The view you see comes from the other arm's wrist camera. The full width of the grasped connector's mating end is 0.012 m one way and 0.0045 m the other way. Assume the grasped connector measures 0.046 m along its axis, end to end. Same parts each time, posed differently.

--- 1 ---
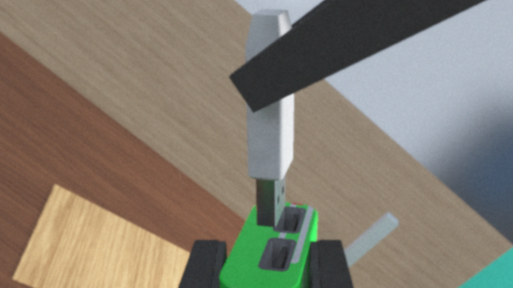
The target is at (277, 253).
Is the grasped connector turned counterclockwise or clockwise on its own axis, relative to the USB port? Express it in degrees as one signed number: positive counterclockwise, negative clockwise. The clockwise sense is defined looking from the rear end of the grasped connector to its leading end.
-1

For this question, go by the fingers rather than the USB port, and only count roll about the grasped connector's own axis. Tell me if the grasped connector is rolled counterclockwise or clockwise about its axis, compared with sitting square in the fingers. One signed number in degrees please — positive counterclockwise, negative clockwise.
0
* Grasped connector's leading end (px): (271, 215)
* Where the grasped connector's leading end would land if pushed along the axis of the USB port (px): (271, 252)

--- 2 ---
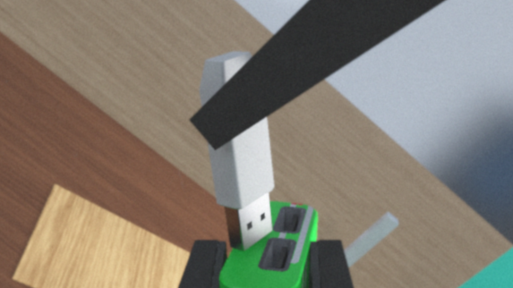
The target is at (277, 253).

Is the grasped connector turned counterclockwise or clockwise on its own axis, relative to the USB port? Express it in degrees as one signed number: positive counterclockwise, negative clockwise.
-25

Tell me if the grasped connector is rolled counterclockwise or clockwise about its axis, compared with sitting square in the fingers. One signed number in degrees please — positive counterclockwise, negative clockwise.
-21
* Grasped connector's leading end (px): (251, 239)
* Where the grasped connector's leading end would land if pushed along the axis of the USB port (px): (251, 241)

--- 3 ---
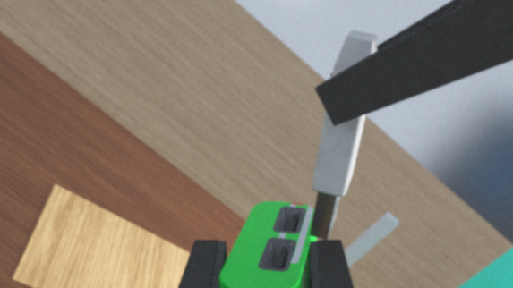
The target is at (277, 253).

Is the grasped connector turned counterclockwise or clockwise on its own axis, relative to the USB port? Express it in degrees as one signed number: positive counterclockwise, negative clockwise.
-4

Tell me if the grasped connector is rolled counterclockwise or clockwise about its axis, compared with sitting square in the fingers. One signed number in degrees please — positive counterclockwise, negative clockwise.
0
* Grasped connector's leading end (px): (322, 226)
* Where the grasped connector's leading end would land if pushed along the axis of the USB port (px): (321, 249)
